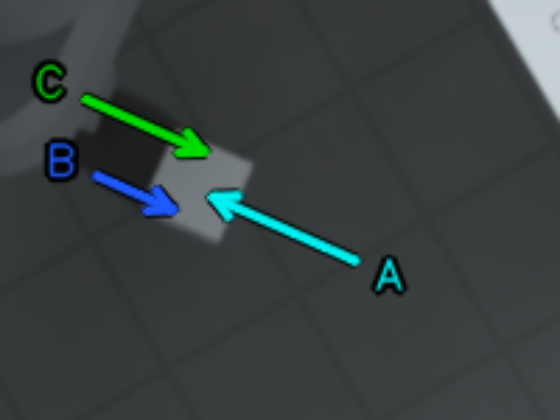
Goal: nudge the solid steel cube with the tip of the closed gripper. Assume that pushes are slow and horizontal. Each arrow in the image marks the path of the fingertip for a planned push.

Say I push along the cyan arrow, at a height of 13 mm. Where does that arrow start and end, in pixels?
From [355, 260] to [212, 197]

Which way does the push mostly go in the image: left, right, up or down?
left

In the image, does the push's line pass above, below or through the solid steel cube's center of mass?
Through it

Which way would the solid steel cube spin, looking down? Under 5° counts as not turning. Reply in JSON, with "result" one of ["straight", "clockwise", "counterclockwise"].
{"result": "straight"}
